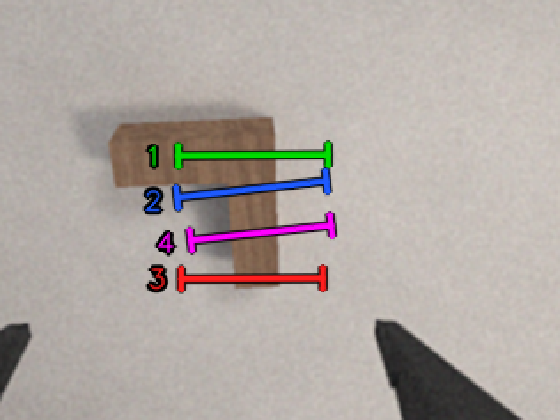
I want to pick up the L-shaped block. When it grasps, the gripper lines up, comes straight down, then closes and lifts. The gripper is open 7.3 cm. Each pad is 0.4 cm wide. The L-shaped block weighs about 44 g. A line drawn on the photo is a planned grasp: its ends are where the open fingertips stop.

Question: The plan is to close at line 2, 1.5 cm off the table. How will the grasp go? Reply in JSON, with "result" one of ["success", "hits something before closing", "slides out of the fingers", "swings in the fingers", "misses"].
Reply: {"result": "success"}
